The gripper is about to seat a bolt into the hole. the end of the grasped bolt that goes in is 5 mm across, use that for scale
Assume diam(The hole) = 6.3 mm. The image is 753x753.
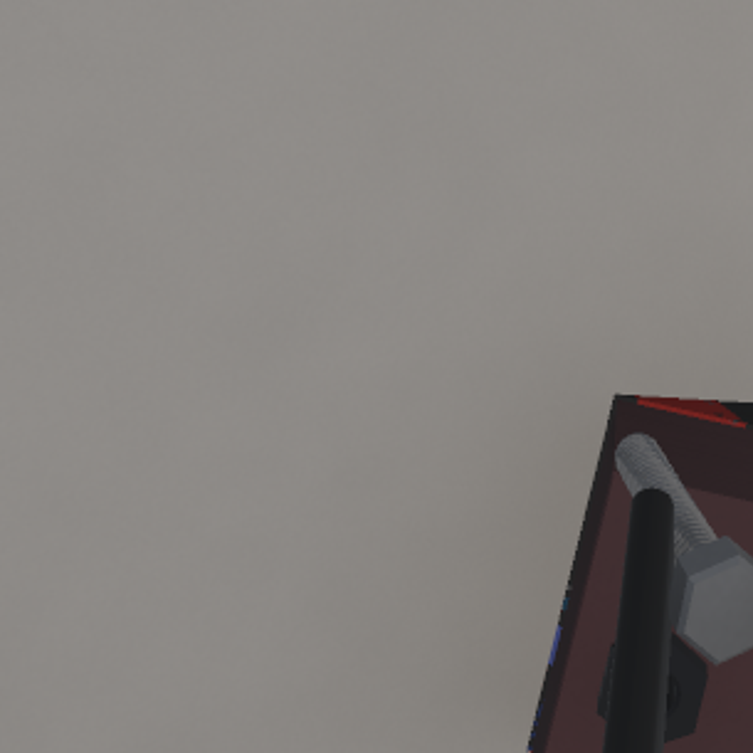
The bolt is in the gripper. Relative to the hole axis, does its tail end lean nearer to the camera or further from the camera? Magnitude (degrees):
0 deg

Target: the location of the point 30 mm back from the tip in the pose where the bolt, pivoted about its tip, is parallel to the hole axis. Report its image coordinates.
(632, 574)

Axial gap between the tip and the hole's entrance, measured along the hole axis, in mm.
29.4 mm

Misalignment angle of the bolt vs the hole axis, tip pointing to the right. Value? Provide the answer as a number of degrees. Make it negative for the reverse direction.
-12

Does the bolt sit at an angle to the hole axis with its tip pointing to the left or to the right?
Left

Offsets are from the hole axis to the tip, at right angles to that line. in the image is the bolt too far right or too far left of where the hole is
too far left

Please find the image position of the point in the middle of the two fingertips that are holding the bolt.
(720, 531)

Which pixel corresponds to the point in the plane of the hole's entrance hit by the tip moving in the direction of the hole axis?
(638, 376)

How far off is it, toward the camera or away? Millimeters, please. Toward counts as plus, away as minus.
+41.5 mm

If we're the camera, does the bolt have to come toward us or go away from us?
away from us

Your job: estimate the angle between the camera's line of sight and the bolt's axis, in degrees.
22 deg

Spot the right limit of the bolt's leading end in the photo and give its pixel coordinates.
(658, 453)

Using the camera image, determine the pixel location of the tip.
(636, 454)
